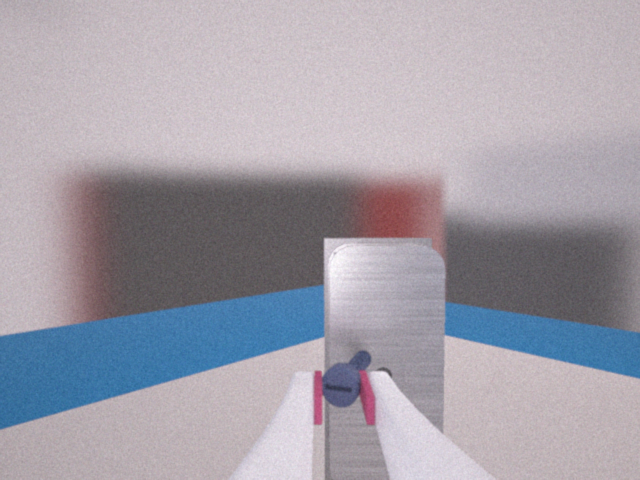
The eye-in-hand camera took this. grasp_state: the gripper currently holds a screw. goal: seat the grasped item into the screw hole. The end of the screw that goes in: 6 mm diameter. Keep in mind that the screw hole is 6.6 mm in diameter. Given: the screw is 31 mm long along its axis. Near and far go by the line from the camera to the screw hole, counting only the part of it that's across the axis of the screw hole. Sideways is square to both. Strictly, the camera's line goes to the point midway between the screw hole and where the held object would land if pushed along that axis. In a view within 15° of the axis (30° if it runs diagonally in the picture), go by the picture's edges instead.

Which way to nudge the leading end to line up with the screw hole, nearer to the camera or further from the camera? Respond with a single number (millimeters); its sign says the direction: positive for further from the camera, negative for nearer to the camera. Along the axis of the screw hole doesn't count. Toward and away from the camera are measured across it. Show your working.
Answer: Leading end at [363, 358], screw hole at [382, 376]
Gap along the axis ≈ 1.1 mm
Pushed straight in, it lands at [363, 357]
Its miss has a component of 24.6 px nearer to the camera
Scale that way ≈ 2.72 px/mm
Offset = 24.6 / 2.72 = 9.0 mm
Answer: 9.0

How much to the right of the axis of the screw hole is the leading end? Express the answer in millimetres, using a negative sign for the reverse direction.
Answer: -4.3

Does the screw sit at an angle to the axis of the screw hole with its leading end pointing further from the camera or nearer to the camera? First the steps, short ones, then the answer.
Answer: Leading end at [363, 358]
30 mm back along its center line: [340, 386]
If it were straight, that would be at [375, 394]
The difference has a component of 17.4 px nearer to the camera
At about 3.45 px/mm, that's 17.4 / 3.45 = 5.0 mm
Its back end leans asin(5.0 / 30) = 10° that way, so its leading end points further from the camera
Answer: Further
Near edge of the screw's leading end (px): [361, 350]
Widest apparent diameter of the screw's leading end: 17 px
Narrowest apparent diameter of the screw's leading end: 15 px
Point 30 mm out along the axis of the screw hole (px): [399, 417]
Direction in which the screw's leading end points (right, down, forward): [0.33, 0.01, 0.94]
